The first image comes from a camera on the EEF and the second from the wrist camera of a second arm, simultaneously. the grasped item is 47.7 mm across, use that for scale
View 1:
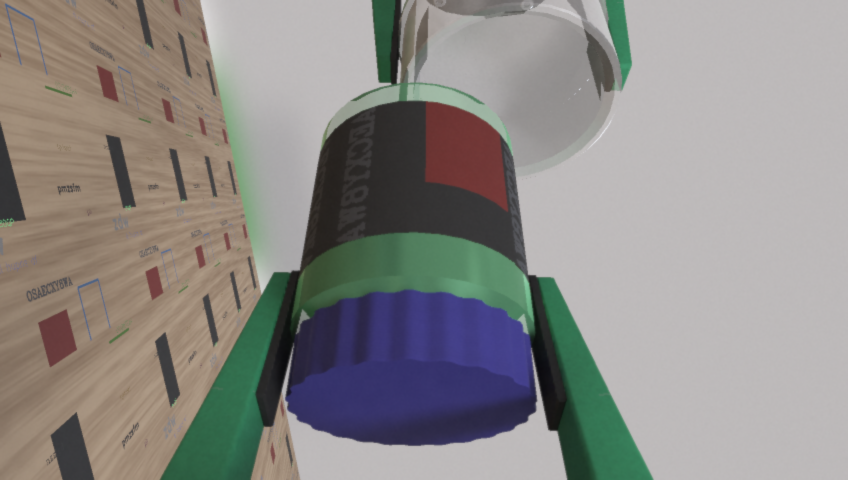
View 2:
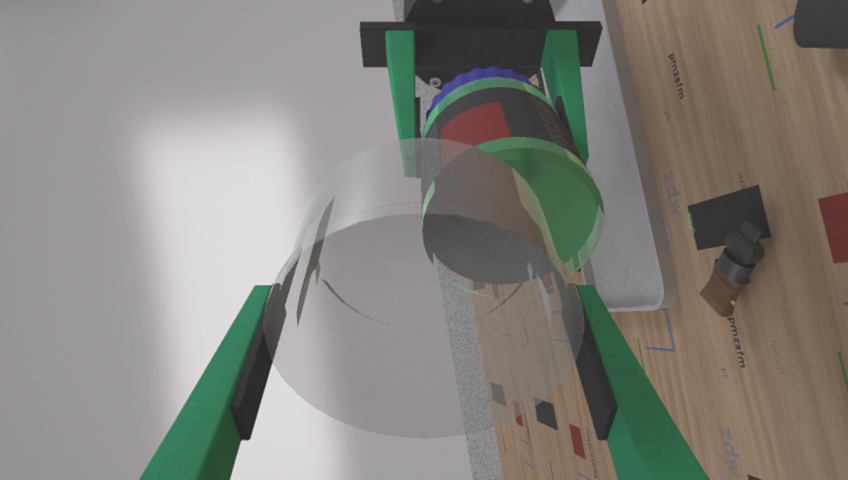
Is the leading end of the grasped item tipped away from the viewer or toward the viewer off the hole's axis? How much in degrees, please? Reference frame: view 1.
toward, 1 deg
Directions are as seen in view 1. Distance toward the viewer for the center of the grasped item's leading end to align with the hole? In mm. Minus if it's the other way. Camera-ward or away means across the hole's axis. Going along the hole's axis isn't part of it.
+2.8
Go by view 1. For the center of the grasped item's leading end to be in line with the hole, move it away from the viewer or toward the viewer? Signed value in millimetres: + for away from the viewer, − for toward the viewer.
-2.8
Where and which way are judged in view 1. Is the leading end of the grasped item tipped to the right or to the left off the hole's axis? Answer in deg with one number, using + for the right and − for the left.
-1
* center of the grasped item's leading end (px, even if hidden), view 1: (416, 155)
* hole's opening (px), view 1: (507, 107)
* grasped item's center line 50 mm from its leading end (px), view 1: (413, 333)
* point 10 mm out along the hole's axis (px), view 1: (510, 133)
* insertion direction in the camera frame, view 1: [0.02, -0.80, 0.60]
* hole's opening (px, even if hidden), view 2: (424, 248)
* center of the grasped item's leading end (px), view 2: (513, 234)
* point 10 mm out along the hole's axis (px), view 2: (424, 224)
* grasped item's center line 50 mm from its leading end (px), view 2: (491, 148)
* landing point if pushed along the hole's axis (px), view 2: (521, 266)
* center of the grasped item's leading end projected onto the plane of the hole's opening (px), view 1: (418, 120)
